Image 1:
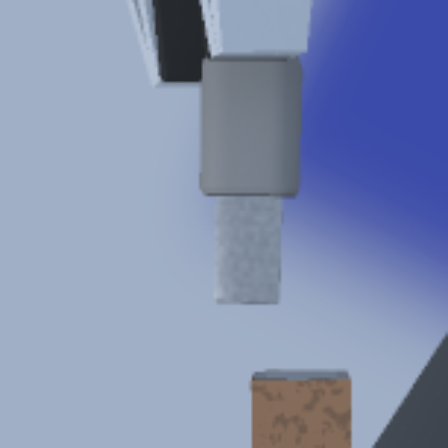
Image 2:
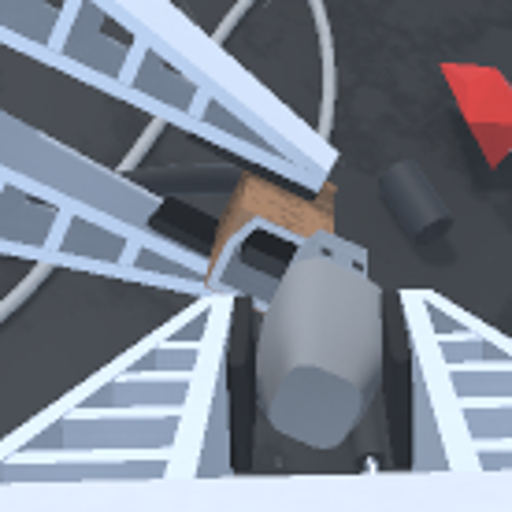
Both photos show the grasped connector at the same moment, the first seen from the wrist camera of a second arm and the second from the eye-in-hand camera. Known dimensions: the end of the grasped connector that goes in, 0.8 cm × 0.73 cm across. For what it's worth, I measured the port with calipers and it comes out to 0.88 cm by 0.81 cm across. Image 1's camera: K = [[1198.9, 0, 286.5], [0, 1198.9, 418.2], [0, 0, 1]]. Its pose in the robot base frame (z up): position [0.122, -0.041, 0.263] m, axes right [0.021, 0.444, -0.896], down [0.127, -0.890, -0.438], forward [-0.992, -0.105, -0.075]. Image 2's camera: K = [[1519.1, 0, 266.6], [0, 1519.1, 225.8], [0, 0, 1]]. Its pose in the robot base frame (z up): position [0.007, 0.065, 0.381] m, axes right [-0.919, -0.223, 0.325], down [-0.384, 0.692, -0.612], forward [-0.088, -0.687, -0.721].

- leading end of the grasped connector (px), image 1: [247, 302]
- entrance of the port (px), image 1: [300, 375]
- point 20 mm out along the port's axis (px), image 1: [299, 191]
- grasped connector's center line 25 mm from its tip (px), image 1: [252, 76]
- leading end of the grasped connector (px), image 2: [329, 266]
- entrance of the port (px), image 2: [267, 267]
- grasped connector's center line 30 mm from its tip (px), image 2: [316, 398]
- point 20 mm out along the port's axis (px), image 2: [257, 340]
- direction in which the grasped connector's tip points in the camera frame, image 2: [0.08, -0.37, 0.93]
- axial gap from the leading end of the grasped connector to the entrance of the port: 7.9 mm
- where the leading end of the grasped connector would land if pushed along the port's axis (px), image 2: [330, 241]
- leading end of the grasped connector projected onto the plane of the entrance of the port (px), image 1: [248, 371]

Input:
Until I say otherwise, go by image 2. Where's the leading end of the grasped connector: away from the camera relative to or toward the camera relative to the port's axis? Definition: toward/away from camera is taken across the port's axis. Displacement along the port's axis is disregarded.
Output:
toward

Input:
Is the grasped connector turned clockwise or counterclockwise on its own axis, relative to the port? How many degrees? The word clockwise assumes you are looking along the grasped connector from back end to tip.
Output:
counterclockwise, 1°

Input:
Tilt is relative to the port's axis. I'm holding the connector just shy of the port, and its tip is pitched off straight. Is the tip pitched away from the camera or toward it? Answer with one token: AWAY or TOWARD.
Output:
TOWARD

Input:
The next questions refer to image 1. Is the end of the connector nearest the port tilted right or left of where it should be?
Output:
left

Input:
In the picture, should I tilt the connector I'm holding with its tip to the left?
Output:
No

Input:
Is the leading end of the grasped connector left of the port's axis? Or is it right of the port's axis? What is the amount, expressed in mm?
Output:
left, 5.9 mm
